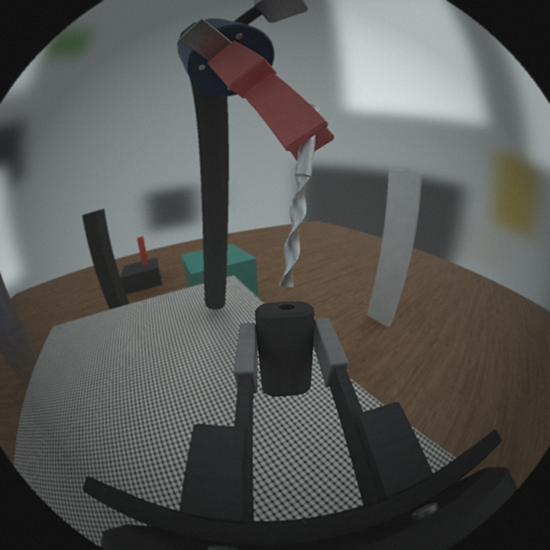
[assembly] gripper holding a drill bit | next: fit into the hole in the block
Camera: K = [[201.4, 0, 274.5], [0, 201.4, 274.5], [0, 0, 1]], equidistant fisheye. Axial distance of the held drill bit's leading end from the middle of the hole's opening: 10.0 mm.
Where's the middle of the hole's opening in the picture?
(287, 306)
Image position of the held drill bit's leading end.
(286, 285)
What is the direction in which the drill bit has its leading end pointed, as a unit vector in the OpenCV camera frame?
[-0.14, 0.97, 0.20]
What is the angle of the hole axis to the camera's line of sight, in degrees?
70
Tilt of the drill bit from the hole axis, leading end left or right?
left
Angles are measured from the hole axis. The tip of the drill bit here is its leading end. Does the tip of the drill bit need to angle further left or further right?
Further right
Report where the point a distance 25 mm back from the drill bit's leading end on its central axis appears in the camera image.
(295, 229)
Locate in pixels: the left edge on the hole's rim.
(278, 307)
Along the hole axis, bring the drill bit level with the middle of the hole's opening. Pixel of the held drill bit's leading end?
(286, 306)
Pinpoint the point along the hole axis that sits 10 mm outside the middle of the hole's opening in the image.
(286, 285)
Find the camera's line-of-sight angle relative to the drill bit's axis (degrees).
76
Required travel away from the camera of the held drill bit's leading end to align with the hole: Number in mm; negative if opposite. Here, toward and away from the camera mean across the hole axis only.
0.0
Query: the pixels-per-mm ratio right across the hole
2.2
